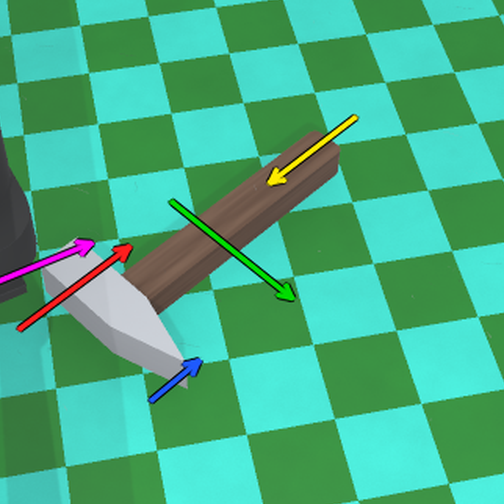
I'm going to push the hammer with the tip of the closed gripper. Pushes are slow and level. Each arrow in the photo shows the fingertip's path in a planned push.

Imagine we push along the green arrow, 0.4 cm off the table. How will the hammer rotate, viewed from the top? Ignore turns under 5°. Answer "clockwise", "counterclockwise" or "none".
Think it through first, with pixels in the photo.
The push goes from (171, 201) to (292, 298).
In the photo, it goes mostly right.
The center of mass is at (121, 298). Projected to the push's height, it's at (123, 307).
The push's line passes above the center of mass.
Pushing right, above the center of mass, turns it clockwise.
Answer: clockwise
